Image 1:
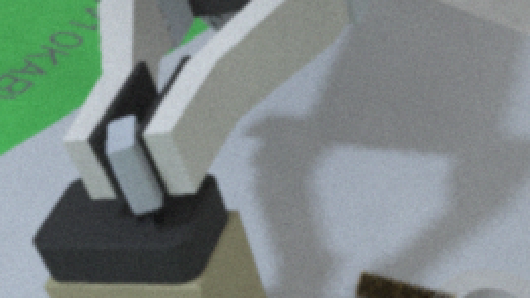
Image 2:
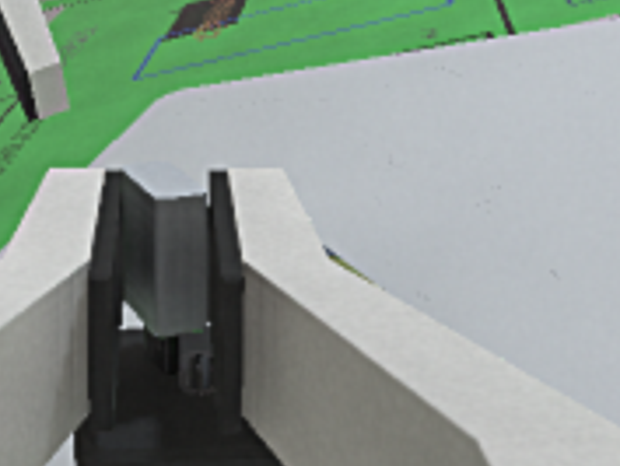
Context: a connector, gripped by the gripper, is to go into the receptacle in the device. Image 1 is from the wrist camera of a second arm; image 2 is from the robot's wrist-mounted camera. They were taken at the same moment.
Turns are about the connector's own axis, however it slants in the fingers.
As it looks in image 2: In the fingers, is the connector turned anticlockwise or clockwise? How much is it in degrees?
Anticlockwise, 22 degrees
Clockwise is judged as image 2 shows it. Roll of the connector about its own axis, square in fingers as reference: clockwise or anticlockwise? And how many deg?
Anticlockwise, 22 degrees
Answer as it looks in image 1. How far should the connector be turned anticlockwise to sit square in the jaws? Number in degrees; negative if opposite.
-22
